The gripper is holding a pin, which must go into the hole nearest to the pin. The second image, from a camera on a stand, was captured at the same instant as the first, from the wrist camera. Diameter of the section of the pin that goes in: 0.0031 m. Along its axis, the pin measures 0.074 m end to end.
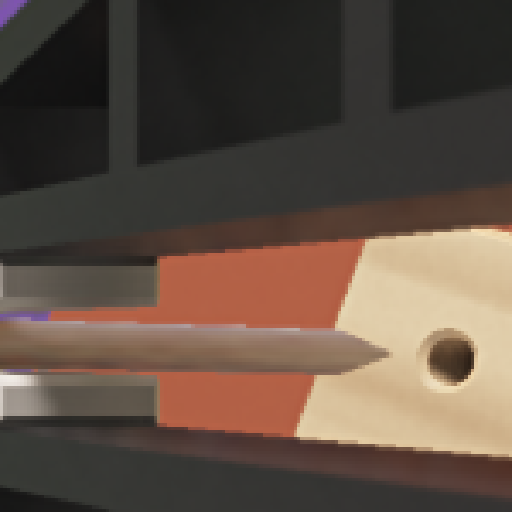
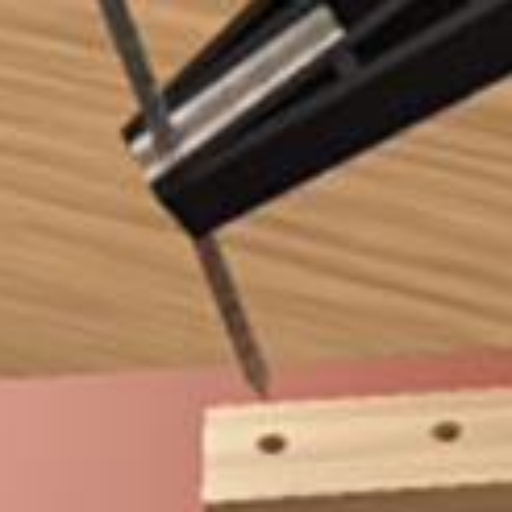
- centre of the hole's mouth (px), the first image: (446, 360)
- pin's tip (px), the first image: (388, 353)
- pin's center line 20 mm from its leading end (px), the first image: (161, 347)
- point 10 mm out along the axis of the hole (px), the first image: (367, 348)
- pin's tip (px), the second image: (266, 400)
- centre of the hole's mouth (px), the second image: (272, 443)
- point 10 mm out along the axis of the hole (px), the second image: (264, 383)
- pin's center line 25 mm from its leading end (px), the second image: (212, 262)
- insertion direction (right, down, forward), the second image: [0.01, 0.73, 0.68]
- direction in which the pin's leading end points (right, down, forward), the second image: [0.16, 0.62, 0.77]
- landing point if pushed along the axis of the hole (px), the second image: (272, 444)
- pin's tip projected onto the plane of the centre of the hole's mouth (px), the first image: (446, 362)
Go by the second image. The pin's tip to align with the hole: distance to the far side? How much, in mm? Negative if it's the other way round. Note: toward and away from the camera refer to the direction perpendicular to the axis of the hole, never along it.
0
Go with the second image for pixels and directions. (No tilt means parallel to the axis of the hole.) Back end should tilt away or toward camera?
away
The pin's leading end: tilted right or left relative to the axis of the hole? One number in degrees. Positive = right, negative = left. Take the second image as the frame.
9.9
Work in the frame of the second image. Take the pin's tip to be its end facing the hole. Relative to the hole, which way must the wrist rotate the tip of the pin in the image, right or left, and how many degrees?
Left, 9.9 degrees
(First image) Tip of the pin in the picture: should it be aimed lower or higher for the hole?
lower
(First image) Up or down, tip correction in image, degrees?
Down 5.4°
